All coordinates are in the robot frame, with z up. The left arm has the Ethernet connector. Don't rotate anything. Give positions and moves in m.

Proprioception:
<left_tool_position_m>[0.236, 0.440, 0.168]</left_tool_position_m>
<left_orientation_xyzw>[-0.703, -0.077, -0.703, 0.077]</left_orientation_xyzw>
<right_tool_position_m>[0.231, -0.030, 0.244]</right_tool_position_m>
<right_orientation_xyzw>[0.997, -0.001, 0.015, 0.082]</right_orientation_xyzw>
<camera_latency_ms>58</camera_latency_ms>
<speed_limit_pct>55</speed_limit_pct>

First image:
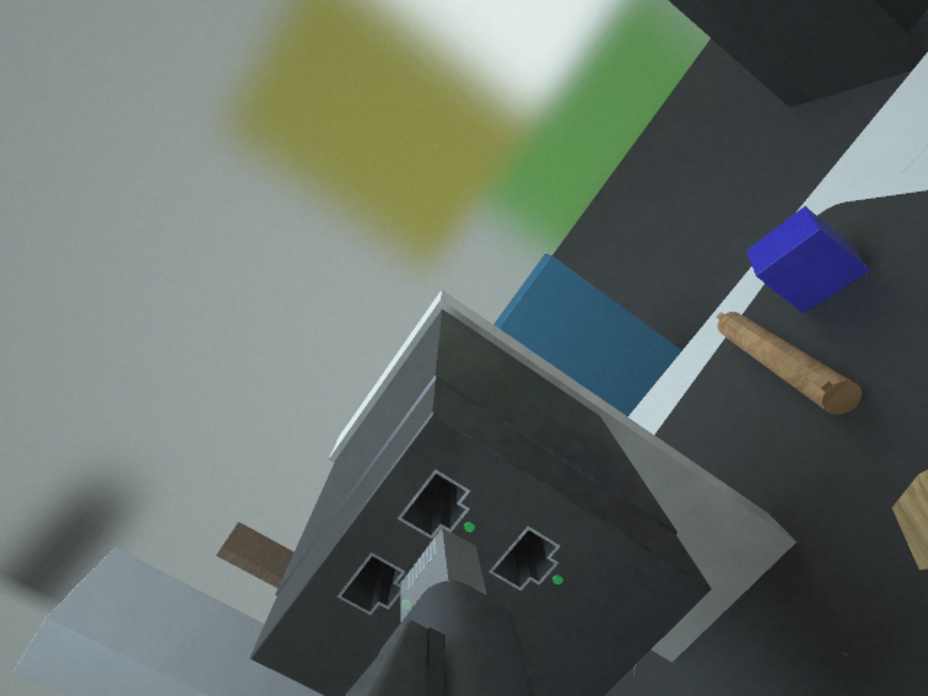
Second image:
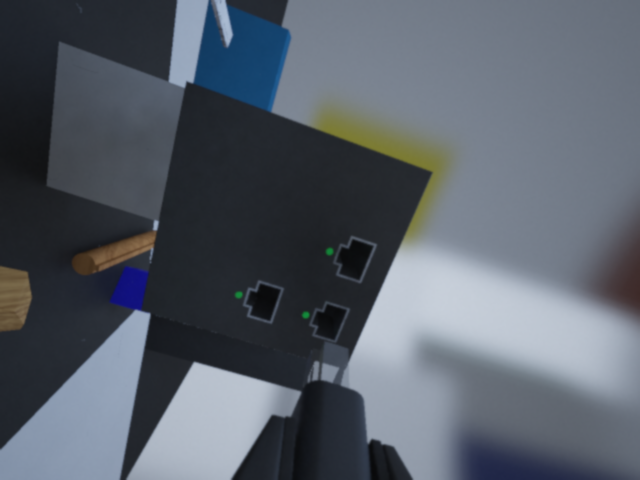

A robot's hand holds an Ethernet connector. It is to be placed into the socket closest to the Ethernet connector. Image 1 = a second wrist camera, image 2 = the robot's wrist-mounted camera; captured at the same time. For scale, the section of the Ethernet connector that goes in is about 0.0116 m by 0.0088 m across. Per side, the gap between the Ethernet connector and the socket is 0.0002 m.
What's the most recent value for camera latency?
58 ms
